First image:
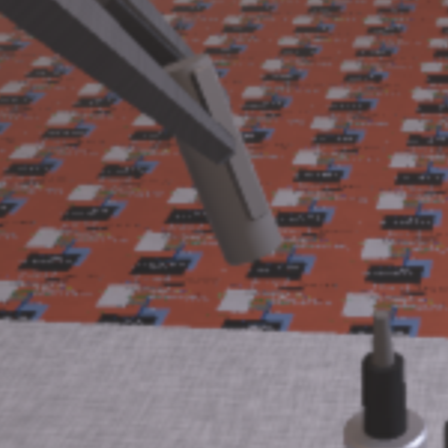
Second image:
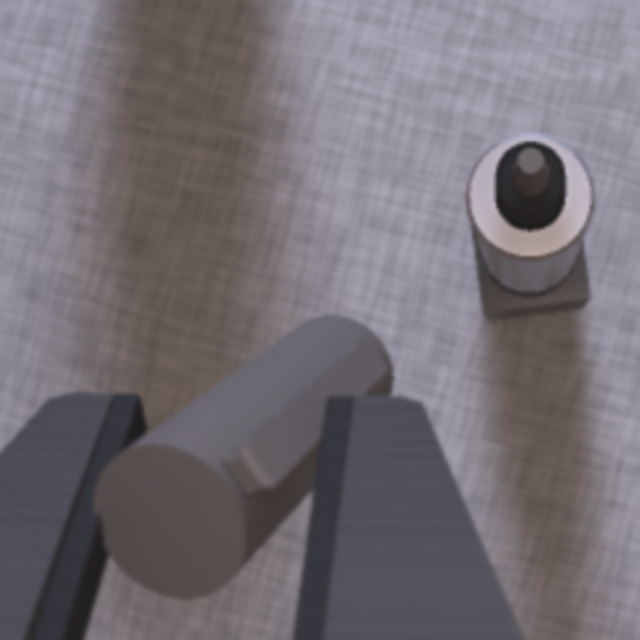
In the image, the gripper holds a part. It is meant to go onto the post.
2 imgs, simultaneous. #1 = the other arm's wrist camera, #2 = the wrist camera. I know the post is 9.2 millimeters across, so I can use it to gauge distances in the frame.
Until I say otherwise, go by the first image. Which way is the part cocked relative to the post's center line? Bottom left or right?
right
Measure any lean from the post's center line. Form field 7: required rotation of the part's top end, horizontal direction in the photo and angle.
Right, 17°
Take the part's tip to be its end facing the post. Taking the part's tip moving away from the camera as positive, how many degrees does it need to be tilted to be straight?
8°
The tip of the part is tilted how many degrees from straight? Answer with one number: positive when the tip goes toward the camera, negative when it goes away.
+8°
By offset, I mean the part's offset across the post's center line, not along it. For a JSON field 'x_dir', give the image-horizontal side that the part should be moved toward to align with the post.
right
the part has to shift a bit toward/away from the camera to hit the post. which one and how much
toward, 18.4 mm
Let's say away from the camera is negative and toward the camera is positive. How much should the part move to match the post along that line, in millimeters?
+18.4 mm
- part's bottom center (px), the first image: (254, 252)
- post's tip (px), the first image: (381, 314)
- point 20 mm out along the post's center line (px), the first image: (377, 220)
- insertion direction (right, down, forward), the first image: [0.03, 0.91, 0.42]
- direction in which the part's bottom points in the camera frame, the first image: [0.33, 0.90, 0.29]
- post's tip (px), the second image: (530, 160)
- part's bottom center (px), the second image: (337, 372)
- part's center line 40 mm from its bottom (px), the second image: (171, 520)
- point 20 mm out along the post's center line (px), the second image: (531, 121)
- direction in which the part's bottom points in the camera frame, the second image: [0.20, -0.13, 0.97]
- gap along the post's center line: 5.8 mm
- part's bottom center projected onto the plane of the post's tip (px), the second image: (345, 372)
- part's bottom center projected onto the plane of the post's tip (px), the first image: (256, 277)
